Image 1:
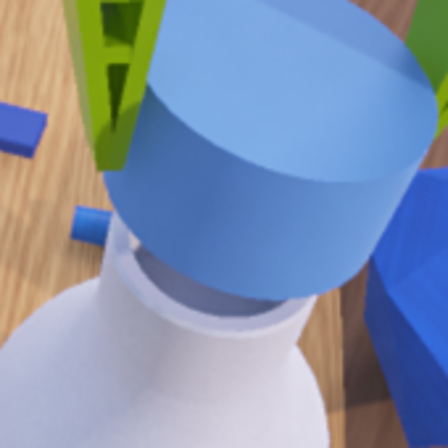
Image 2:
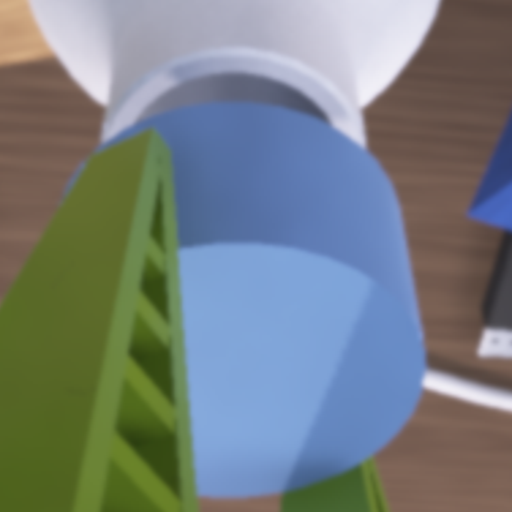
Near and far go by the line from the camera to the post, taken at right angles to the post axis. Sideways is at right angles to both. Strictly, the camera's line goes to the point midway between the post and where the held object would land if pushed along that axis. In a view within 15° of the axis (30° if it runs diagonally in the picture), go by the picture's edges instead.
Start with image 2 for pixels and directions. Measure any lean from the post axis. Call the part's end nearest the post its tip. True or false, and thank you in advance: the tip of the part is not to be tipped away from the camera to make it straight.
False
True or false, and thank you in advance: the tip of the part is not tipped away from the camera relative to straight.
True
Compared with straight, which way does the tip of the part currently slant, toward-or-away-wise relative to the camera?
Toward the camera
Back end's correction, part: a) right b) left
b
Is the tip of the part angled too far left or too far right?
Too far left
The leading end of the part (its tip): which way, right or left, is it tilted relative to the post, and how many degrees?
Left, 2°
